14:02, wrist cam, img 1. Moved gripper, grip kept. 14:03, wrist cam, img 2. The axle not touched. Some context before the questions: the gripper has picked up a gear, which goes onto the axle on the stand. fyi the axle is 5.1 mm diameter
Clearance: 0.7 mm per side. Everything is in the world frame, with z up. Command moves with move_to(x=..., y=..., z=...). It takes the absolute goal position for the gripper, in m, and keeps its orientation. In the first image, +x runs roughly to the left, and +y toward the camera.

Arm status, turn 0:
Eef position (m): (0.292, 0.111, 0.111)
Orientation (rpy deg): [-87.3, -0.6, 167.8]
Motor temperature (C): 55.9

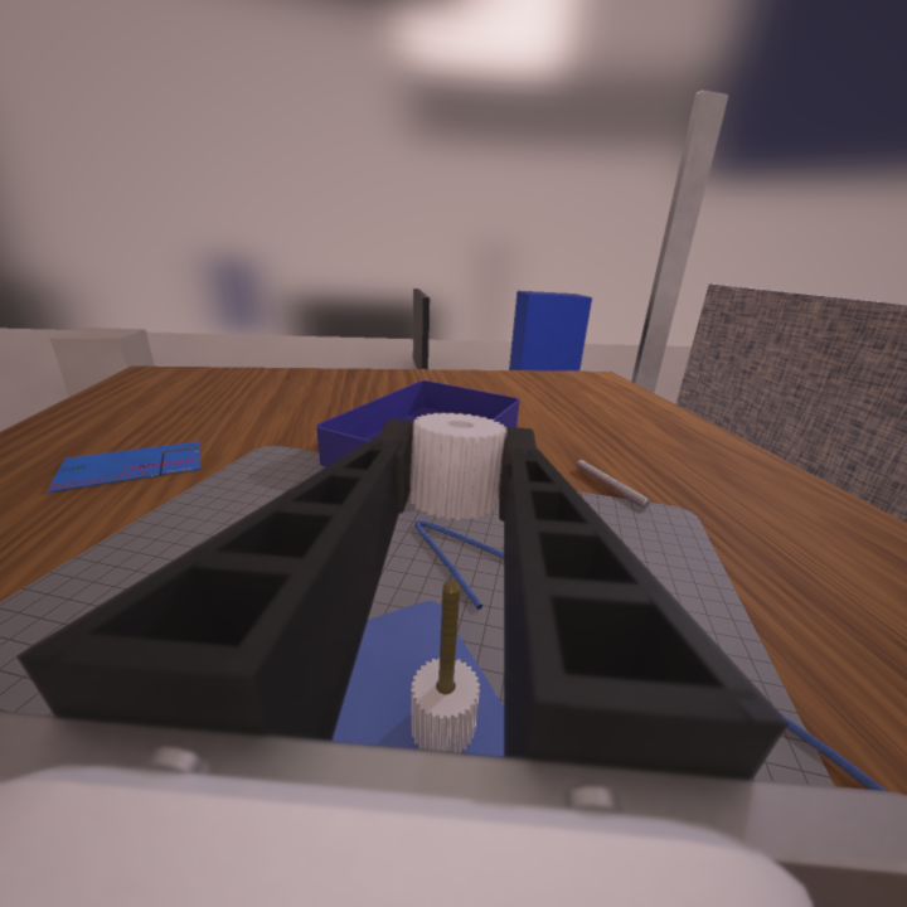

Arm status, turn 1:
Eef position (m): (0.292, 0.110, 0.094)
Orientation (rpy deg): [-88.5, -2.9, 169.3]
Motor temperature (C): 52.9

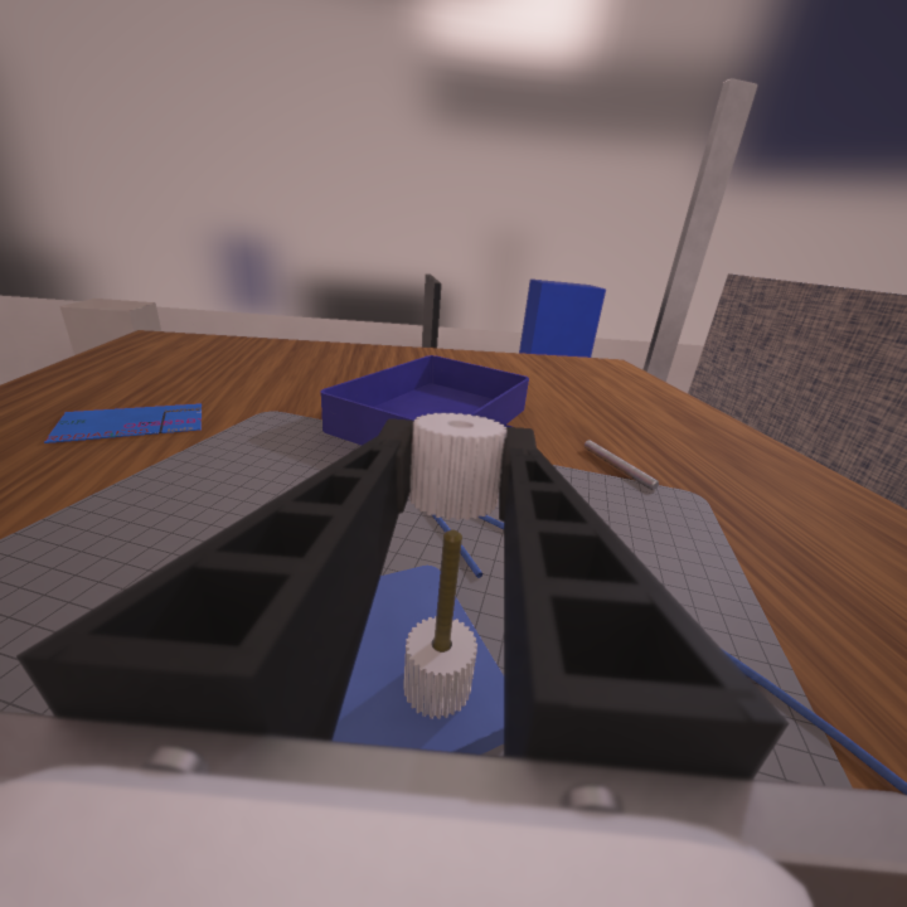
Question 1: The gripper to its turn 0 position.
move_to(x=0.292, y=0.111, z=0.111)
